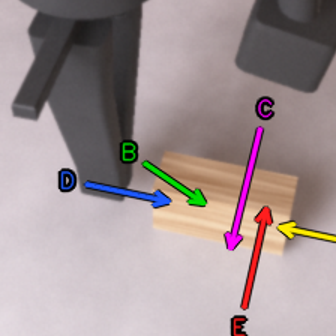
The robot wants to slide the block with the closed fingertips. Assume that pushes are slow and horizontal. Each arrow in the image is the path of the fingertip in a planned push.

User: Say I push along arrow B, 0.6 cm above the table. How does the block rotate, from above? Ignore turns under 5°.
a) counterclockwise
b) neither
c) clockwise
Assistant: a
